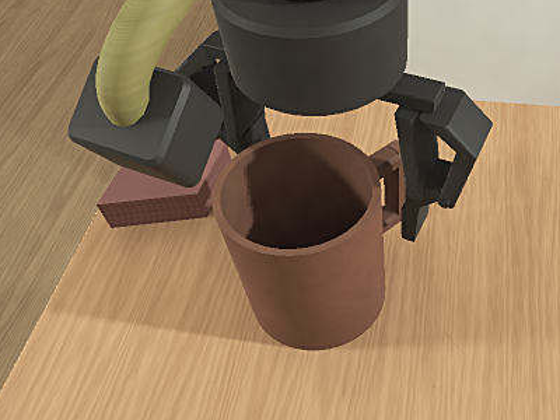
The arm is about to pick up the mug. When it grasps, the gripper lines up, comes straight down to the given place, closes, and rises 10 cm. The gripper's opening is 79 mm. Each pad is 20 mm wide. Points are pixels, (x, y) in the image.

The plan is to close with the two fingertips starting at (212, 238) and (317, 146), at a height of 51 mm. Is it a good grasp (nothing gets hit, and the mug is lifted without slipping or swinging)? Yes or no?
No
